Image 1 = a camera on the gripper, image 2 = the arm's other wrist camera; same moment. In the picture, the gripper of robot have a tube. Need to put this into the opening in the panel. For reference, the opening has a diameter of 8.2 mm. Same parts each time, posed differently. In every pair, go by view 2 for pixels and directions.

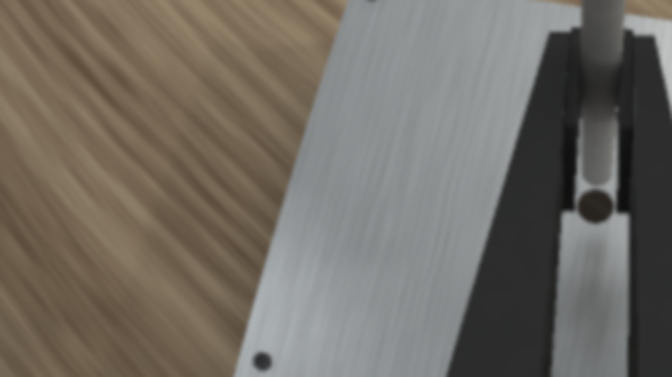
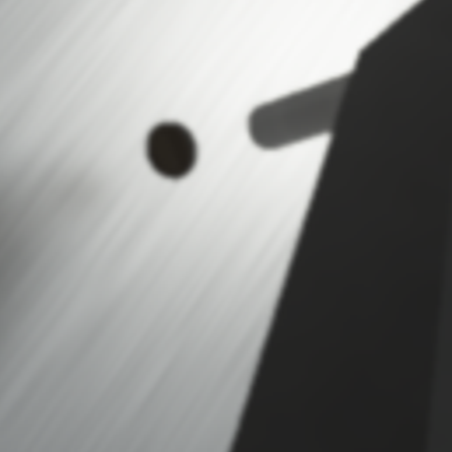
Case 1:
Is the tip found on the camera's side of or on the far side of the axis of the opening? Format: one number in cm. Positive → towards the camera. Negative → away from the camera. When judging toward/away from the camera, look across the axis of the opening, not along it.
0.14
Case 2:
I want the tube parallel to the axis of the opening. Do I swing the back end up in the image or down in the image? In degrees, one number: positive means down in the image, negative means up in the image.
0
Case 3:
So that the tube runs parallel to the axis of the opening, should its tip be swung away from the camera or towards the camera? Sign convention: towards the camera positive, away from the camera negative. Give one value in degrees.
0
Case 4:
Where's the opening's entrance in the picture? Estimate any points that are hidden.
(172,149)

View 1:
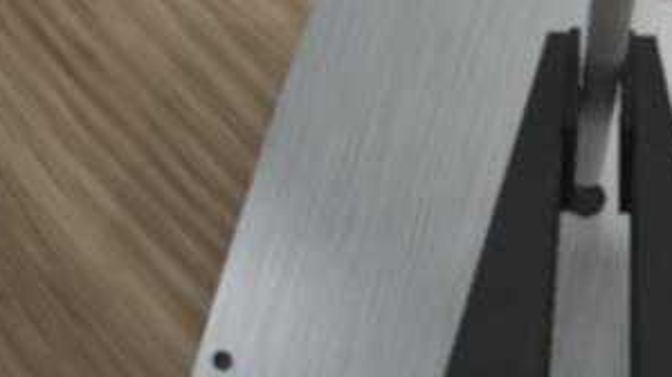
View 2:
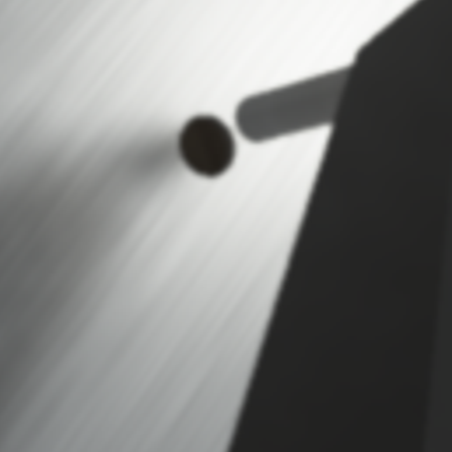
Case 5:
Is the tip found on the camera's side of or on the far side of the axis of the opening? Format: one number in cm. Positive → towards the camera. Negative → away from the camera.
-0.15
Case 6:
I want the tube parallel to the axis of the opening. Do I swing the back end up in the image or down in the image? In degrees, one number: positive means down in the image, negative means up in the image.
-2
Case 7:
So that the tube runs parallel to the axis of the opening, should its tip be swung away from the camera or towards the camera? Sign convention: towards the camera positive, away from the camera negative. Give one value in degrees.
-2
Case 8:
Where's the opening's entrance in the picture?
(207,145)

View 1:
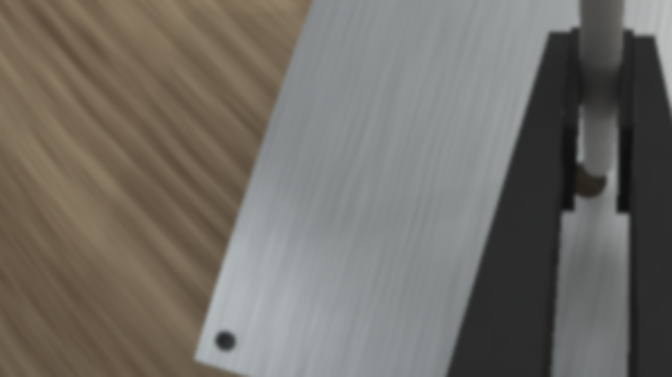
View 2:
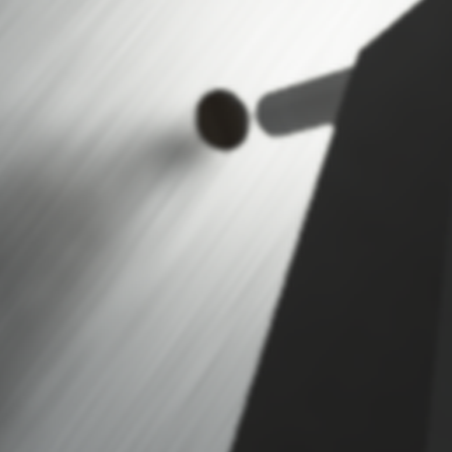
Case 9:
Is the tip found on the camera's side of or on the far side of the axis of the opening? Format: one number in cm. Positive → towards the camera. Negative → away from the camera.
-0.14
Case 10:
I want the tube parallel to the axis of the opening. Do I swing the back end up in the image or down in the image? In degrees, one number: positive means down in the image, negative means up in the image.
-2
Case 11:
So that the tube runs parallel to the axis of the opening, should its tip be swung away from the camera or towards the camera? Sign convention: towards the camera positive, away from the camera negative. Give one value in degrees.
3
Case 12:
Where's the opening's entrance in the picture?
(222,119)

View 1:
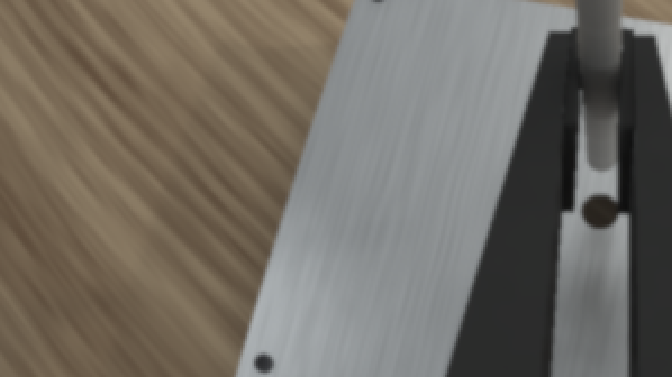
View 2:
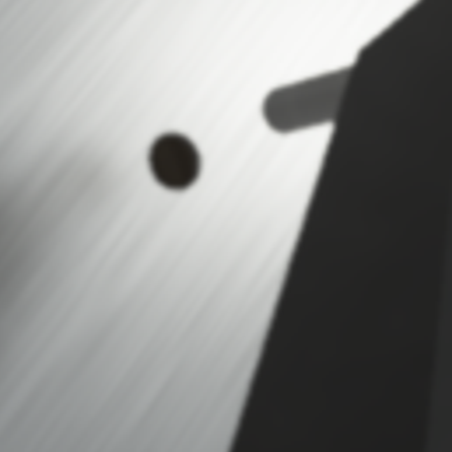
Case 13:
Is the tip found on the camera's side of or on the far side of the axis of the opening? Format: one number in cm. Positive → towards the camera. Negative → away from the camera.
-0.19
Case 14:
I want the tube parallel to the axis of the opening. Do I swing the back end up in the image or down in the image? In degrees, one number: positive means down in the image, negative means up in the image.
-2
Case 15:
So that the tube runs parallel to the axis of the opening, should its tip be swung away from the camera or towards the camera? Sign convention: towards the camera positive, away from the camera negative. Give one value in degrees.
4
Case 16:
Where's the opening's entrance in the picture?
(175,161)
